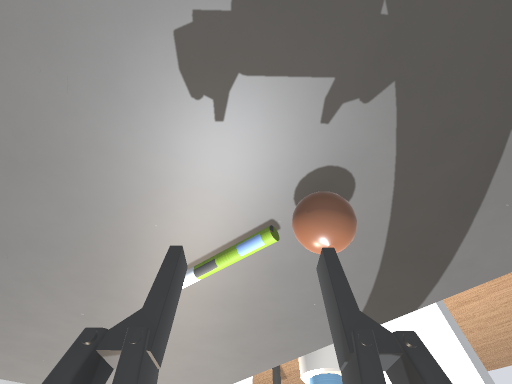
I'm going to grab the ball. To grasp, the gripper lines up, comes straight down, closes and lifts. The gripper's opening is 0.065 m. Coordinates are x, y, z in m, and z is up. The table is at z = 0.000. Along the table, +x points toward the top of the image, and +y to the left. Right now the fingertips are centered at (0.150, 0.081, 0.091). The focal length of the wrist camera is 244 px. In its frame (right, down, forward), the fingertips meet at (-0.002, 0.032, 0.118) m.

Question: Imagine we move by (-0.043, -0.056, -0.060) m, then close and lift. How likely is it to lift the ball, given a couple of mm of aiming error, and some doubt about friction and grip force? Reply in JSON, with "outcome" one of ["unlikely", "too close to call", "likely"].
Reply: {"outcome": "likely"}

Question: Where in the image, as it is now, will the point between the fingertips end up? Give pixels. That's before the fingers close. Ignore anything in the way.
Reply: (324, 230)

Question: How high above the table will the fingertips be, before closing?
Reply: 0.031 m
